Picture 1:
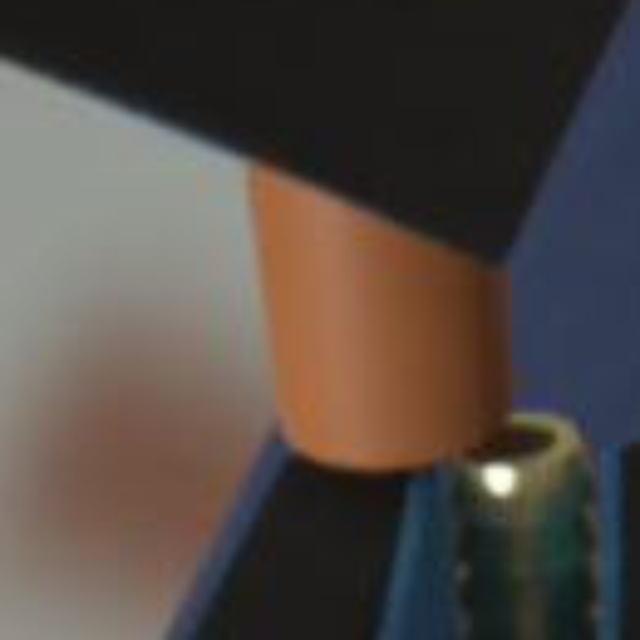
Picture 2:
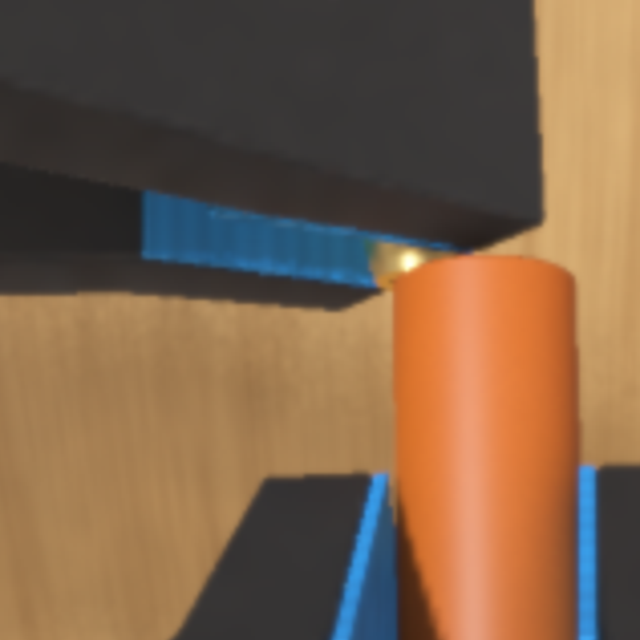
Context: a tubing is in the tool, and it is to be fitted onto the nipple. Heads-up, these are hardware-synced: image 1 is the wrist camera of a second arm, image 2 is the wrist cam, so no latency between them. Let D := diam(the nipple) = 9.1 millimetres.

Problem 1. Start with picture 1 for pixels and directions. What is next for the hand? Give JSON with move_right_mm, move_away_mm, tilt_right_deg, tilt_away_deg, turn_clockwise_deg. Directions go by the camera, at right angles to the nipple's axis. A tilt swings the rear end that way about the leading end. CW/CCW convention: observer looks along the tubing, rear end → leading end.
{"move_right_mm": 6.9, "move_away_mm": -2.0, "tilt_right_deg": 0, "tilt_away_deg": 0, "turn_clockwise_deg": 0}
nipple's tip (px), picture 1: (518, 440)
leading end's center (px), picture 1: (398, 413)
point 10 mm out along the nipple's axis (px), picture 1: (506, 286)
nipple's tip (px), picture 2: (419, 281)
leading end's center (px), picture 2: (484, 280)
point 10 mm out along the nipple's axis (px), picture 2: (420, 402)
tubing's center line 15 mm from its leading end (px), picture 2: (487, 471)
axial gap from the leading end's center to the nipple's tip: 1.5 mm
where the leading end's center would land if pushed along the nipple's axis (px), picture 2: (484, 261)
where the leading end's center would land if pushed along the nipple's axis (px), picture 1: (400, 436)
